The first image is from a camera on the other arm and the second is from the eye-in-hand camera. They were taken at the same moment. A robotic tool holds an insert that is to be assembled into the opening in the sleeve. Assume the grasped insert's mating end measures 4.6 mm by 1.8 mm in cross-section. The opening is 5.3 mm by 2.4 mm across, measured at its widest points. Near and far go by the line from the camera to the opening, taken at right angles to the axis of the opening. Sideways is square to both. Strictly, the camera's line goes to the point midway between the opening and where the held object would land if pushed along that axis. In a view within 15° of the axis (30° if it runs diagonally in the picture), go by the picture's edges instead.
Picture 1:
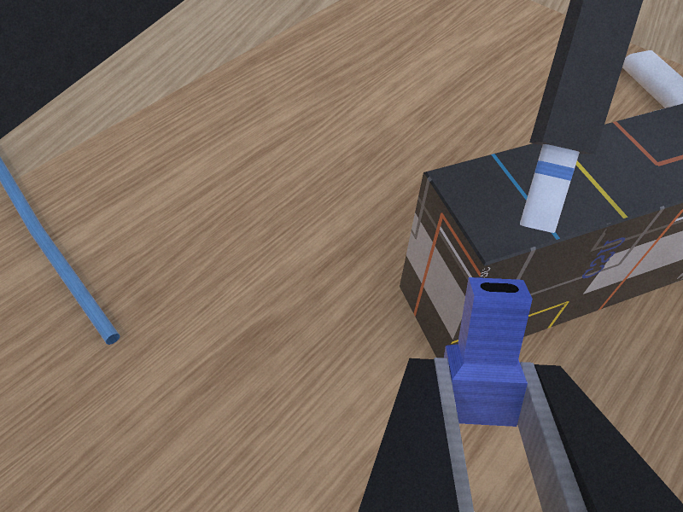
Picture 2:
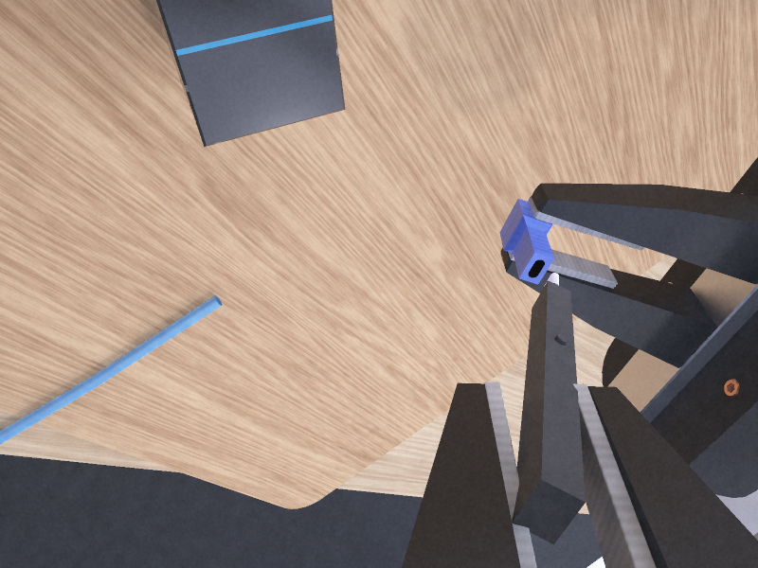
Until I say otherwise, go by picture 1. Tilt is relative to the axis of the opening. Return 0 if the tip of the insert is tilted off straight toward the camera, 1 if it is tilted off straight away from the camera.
0
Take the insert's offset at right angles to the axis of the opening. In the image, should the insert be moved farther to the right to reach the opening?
No
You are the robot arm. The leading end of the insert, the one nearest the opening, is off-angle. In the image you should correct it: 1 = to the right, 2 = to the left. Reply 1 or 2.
1
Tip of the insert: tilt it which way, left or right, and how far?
4° to the right
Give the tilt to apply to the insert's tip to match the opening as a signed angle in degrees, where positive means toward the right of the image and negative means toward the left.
+4°
